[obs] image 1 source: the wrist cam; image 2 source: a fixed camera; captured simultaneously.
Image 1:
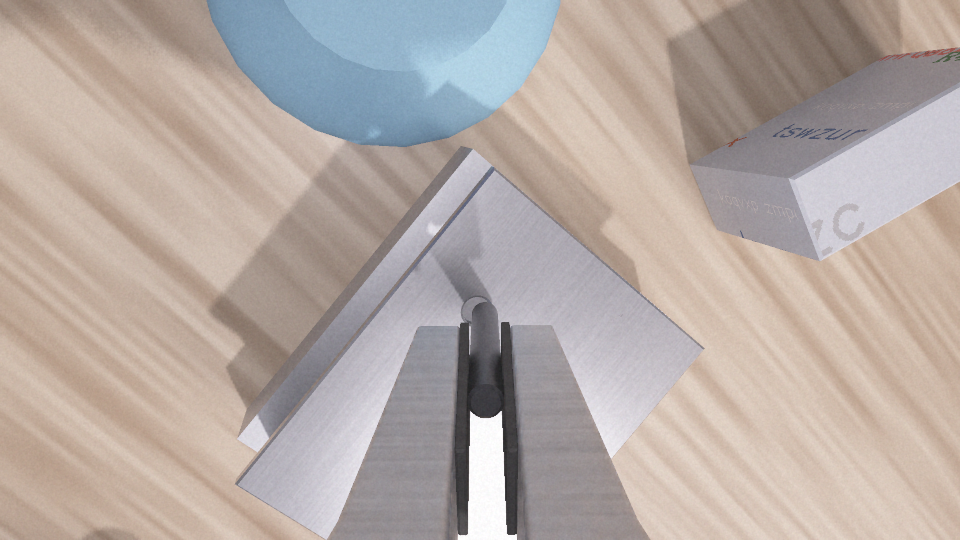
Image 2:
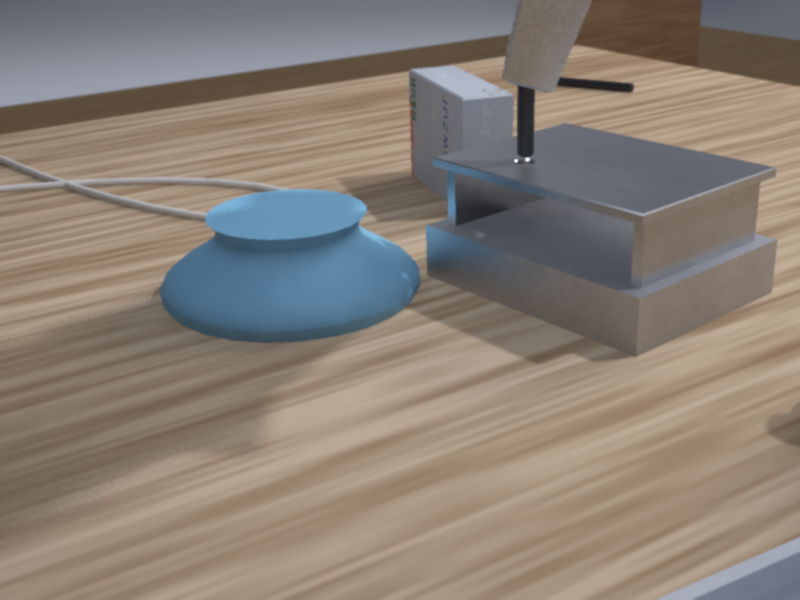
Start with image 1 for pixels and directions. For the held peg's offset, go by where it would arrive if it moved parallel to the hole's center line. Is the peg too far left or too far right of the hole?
right

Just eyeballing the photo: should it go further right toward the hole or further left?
It should go further left.

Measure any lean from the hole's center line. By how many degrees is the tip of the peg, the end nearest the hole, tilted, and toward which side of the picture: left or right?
11° to the right

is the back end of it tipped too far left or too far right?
left
